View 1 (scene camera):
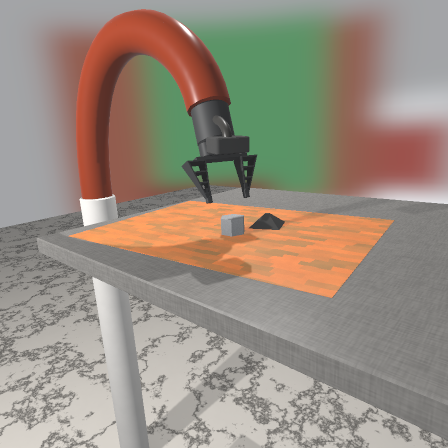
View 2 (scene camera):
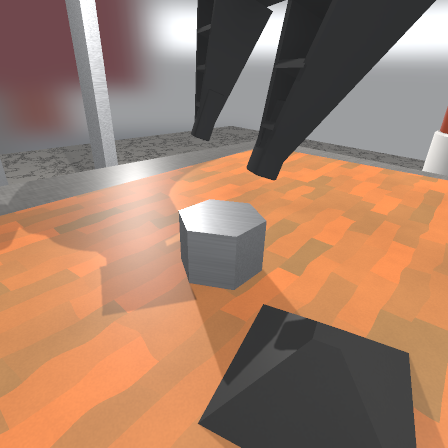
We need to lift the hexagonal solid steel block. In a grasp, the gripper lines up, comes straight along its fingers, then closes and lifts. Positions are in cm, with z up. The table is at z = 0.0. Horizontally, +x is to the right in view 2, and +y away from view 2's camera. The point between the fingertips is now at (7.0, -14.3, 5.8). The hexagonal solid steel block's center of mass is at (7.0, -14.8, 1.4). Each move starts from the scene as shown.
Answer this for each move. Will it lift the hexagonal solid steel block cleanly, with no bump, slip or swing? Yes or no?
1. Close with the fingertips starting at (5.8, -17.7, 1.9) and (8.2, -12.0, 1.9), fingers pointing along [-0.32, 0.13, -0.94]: Yes
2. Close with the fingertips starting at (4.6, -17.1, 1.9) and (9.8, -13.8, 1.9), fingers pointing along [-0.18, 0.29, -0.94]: Yes
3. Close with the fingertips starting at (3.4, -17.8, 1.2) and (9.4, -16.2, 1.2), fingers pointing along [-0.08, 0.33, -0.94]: No
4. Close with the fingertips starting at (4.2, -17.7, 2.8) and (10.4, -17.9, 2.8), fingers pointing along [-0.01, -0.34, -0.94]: No
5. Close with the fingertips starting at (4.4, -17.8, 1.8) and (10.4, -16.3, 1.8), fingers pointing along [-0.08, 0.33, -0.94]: No
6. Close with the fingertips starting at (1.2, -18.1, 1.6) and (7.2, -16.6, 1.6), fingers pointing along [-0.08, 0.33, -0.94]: No
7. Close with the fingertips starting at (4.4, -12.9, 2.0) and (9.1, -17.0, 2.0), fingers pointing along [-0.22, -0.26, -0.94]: Yes
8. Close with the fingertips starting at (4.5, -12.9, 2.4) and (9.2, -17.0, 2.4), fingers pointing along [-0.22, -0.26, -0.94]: Yes
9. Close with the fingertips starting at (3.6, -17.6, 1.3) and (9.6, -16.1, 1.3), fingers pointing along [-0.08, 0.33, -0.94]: No
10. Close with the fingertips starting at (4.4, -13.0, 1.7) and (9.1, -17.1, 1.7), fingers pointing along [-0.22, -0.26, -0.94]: Yes
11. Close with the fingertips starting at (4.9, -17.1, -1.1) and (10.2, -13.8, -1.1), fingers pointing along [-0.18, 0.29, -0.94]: No
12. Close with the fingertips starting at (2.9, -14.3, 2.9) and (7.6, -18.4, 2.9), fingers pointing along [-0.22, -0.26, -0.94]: No
